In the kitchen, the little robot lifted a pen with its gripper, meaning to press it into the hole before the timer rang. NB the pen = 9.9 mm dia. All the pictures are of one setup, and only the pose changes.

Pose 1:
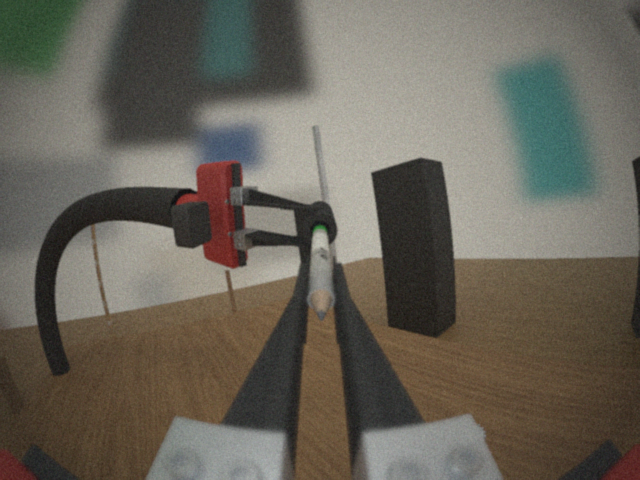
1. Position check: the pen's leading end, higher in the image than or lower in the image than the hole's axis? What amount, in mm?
2.0 mm higher
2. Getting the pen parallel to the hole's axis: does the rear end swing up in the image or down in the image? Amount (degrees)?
0 deg
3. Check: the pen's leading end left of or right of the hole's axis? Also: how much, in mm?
0.0 mm
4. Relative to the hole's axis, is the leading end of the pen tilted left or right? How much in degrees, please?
0 deg
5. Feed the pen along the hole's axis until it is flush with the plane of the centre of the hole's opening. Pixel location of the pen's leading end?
x=319, y=228
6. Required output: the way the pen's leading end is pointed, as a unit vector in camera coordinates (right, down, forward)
[0.00, -0.28, 0.96]
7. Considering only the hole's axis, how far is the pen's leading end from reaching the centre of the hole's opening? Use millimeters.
Hard to tell when looking along the axis: probably 0 to 17 mm. A side view would help.

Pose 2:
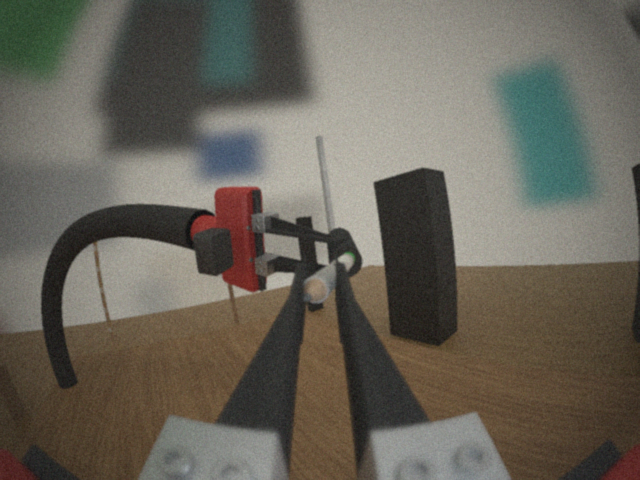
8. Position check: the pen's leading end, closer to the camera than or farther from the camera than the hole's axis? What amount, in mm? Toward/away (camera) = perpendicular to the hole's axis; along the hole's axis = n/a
8.2 mm closer
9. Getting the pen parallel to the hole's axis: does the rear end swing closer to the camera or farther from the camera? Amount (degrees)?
16 deg farther
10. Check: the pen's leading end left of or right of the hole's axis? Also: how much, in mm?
3.0 mm right
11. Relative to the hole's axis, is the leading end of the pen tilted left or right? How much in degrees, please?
9 deg right
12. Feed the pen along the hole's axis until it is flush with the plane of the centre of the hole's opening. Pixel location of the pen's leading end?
x=346, y=252
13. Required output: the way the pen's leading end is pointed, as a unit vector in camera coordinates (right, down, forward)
[0.23, -0.04, 0.97]
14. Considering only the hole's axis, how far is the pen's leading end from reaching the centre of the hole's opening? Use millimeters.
16.5 mm

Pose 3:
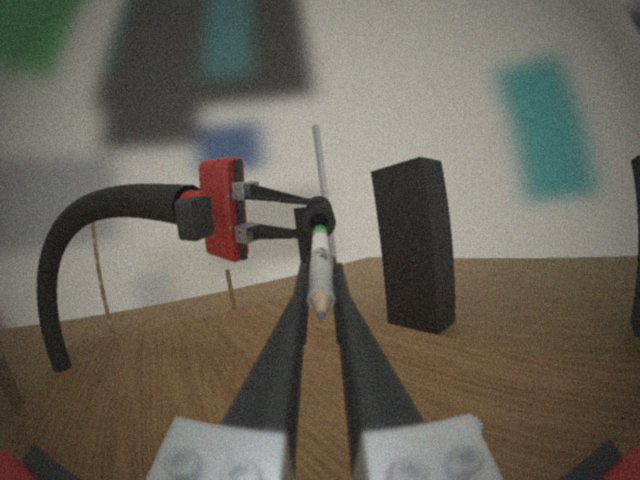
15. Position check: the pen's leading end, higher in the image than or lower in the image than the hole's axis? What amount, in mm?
1.9 mm lower
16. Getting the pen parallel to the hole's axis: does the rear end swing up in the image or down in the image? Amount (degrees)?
0 deg
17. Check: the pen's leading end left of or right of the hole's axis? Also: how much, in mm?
0.9 mm right
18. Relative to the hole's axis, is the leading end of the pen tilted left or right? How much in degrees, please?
0 deg
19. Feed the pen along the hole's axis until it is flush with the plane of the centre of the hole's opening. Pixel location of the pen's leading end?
x=319, y=225
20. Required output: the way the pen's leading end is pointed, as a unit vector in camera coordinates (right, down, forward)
[0.00, -0.28, 0.96]
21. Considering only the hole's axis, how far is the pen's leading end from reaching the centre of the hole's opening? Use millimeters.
Hard to tell when looking along the axis: probably 4 to 26 mm. A side view would help.

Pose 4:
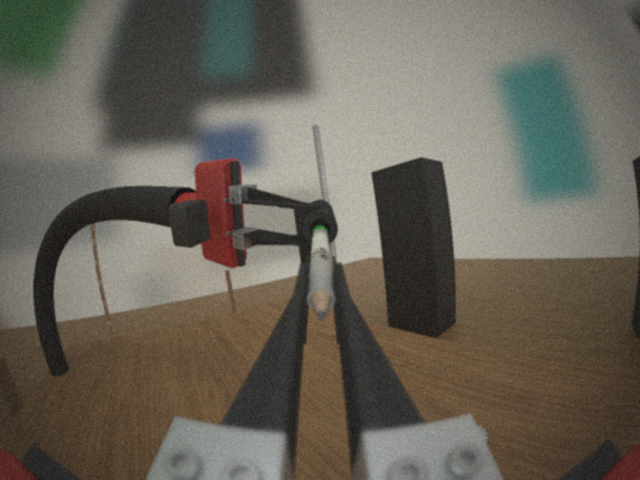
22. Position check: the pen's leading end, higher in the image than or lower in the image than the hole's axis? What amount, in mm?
0.0 mm
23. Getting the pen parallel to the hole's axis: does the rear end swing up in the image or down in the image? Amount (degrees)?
0 deg
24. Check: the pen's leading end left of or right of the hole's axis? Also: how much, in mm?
0.0 mm
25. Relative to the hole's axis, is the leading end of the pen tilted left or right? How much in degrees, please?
0 deg
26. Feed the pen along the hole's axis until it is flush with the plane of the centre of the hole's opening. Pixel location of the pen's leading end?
x=320, y=229
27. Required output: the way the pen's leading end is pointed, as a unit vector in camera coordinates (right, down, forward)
[0.00, -0.28, 0.96]
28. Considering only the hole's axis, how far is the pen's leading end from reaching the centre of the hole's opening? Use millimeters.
Hard to tell when looking along the axis: probably 0 to 13 mm. A side view would help.

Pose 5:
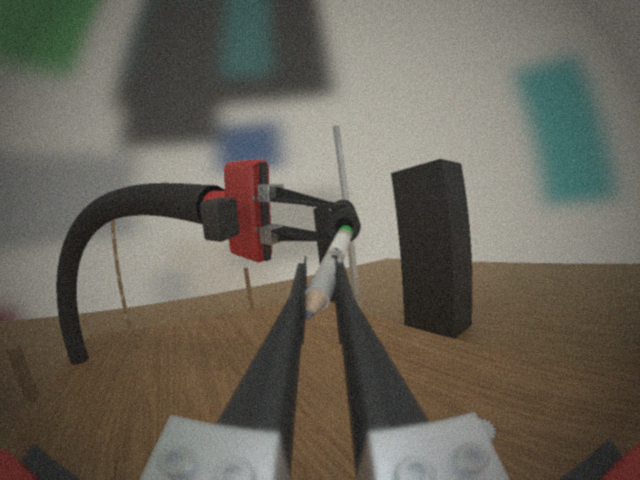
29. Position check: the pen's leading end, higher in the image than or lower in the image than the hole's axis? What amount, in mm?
2.1 mm higher
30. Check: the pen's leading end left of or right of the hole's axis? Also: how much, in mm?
0.6 mm right
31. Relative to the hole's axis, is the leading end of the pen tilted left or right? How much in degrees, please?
8 deg right
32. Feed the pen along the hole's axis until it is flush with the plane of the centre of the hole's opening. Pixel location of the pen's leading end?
x=345, y=224
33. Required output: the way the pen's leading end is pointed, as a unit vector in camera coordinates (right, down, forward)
[0.20, -0.28, 0.94]
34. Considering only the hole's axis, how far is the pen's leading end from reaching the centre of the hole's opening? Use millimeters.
Hard to tell when looking along the axis: probably 9 to 31 mm. A side view would help.

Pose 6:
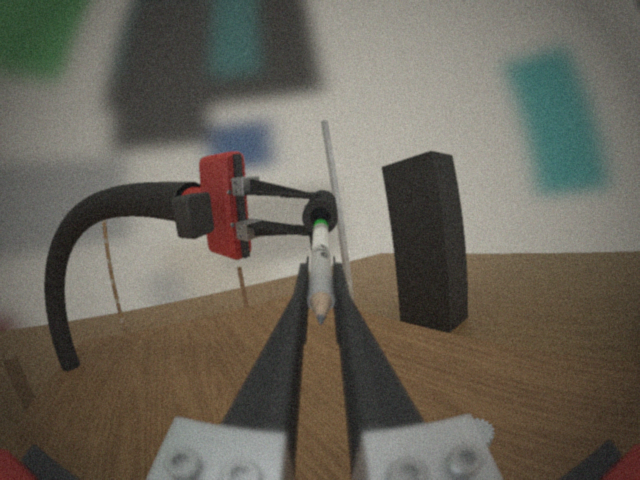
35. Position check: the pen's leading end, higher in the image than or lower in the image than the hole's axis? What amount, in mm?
3.9 mm lower
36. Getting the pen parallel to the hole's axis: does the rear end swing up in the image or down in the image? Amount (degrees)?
2 deg up
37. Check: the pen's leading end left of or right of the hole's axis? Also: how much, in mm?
1.0 mm right
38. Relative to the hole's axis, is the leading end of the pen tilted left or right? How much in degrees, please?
2 deg left
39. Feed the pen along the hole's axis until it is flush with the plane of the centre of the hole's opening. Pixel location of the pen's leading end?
x=321, y=222
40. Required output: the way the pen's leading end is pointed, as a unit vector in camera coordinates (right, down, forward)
[0.00, -0.33, 0.94]
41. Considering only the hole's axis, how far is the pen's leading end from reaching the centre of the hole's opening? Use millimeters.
Hard to tell when looking along the axis: probably 0 to 14 mm. A side view would help.

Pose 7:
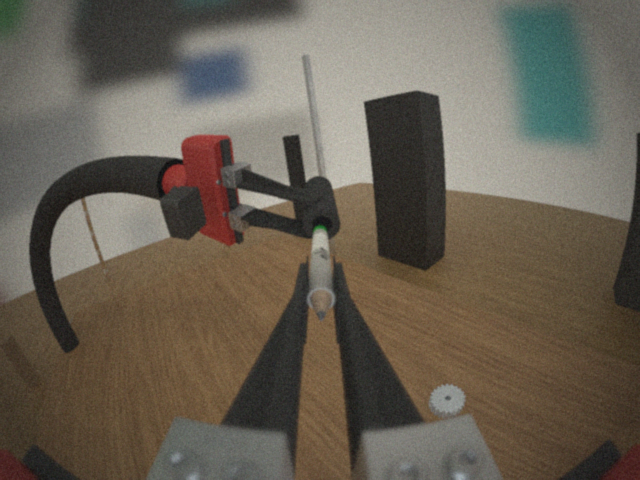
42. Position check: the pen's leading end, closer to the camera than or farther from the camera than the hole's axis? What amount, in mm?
2.3 mm farther
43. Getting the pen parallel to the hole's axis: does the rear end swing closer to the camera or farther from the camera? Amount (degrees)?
17 deg farther
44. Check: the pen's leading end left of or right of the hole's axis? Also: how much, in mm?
1.8 mm left
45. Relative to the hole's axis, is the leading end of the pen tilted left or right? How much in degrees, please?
1 deg right
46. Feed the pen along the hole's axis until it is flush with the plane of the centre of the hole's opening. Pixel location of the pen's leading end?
x=319, y=228
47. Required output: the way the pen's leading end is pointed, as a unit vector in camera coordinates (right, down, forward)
[0.00, -0.28, 0.96]
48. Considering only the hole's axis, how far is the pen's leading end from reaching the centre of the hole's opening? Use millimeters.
4.7 mm

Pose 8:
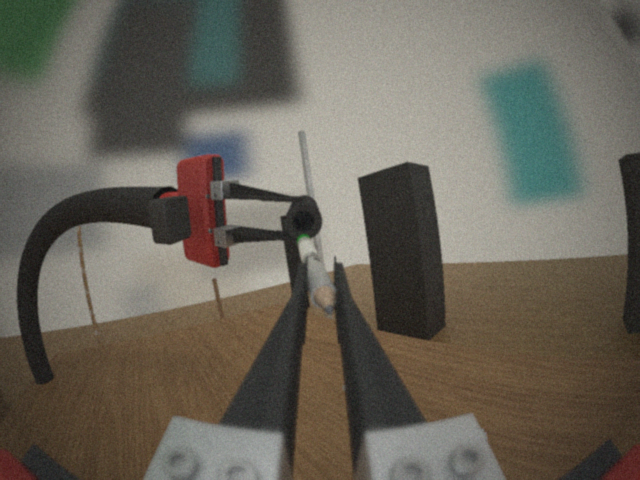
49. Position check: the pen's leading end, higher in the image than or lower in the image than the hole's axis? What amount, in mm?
13.8 mm lower
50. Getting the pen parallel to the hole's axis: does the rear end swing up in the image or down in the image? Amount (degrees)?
3 deg down
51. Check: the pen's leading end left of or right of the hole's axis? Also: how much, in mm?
0.1 mm right
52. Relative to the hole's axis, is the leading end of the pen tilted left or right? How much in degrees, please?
5 deg left
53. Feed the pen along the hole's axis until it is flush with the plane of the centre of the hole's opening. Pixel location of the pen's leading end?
x=303, y=240
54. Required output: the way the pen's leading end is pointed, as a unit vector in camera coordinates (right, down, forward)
[-0.14, -0.20, 0.97]
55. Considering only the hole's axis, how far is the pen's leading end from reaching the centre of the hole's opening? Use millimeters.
Hard to tell when looking along the axis: probably 0 to 6 mm. A side view would help.
